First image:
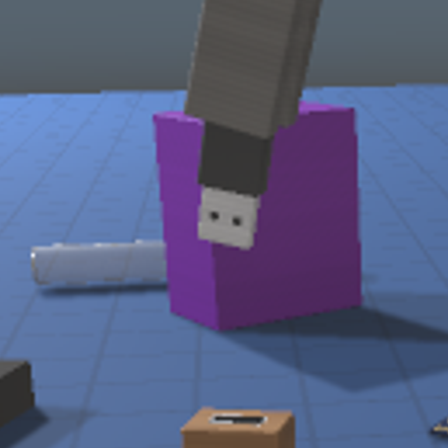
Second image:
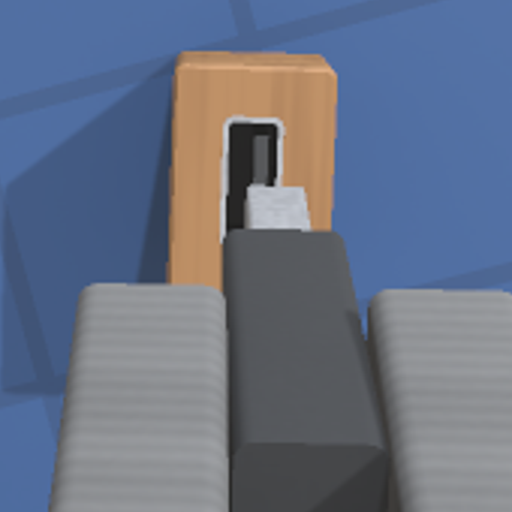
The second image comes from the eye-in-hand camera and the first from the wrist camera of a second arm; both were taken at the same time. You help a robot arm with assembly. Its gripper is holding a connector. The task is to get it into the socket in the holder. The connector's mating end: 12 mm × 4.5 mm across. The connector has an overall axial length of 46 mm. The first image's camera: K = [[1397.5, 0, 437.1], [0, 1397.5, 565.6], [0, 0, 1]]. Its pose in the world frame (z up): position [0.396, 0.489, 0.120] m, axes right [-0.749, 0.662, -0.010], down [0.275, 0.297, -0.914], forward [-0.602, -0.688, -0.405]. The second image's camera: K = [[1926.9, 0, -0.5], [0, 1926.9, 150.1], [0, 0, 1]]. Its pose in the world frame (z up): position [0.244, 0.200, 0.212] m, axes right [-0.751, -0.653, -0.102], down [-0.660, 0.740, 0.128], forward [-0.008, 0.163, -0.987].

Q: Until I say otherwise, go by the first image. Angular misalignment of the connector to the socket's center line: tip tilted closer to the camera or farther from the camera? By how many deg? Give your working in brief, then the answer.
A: If it were straight, the connector would be seen about 79° from end-on
It's seen about 77° from end-on
Its back end leans 79 - 77 = 2° closer to the camera, so its tip points farther from the camera
Answer: Farther, 2°

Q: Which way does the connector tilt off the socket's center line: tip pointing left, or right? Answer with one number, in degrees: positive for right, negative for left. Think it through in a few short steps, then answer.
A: Tip at [224, 241]
20 mm back along its center line: [236, 152]
If it were straight, that would be at [218, 150]
The difference has a component of 17.7 px right
At about 4.56 px/mm, that's 17.7 / 4.56 = 3.9 mm
Its back end leans asin(3.9 / 20) = 11° that way, so its tip points left
Answer: -11

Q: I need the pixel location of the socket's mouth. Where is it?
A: [238, 419]

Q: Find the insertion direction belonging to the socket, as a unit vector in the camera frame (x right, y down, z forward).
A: [0.01, 0.91, 0.40]

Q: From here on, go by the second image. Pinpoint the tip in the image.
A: [273, 256]

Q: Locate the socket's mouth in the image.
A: [251, 183]

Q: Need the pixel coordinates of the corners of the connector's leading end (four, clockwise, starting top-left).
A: [246, 184], [304, 185], [300, 326], [243, 325]

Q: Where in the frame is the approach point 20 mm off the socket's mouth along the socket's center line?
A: [257, 215]

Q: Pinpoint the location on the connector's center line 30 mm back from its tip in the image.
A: [293, 430]

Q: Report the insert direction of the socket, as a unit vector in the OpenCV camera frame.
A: [0.10, -0.13, 0.99]

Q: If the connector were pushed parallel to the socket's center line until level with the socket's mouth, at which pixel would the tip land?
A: [257, 180]

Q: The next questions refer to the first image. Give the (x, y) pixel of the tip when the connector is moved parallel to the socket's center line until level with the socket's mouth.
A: [237, 419]

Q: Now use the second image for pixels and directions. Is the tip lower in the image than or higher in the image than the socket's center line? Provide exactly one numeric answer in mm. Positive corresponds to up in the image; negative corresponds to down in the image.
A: 0.4

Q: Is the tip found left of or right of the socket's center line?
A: Right

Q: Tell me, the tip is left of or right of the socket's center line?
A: Right
